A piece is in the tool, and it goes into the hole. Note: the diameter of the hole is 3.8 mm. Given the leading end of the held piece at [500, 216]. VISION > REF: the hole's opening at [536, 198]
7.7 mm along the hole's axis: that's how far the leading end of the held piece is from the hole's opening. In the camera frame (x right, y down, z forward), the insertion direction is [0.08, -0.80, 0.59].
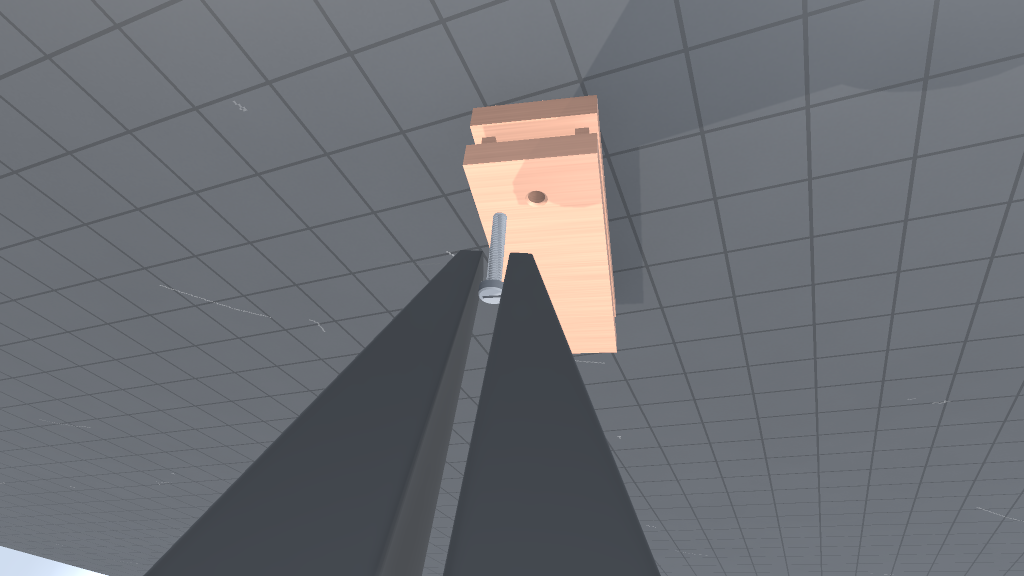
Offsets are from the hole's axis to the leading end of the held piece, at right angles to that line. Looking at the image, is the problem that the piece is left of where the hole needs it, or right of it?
It's left of it.

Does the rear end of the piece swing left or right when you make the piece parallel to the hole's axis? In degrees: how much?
Left, 1°

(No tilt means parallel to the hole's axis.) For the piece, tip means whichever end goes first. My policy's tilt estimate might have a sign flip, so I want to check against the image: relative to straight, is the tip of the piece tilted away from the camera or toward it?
The tip is tilted toward the camera.

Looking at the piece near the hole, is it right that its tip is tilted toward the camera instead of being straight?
Yes

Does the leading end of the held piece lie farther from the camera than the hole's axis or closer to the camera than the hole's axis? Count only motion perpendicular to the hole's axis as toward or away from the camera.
Closer
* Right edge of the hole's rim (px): [545, 199]
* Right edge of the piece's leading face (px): [507, 217]
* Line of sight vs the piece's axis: 49°
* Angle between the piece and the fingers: 25°
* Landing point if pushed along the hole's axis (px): [503, 190]
